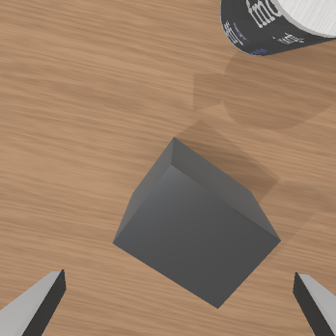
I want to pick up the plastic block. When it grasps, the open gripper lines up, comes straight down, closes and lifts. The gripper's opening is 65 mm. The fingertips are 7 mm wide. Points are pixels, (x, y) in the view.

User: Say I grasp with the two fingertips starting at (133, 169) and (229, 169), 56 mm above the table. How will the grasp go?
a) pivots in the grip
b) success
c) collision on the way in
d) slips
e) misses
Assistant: d
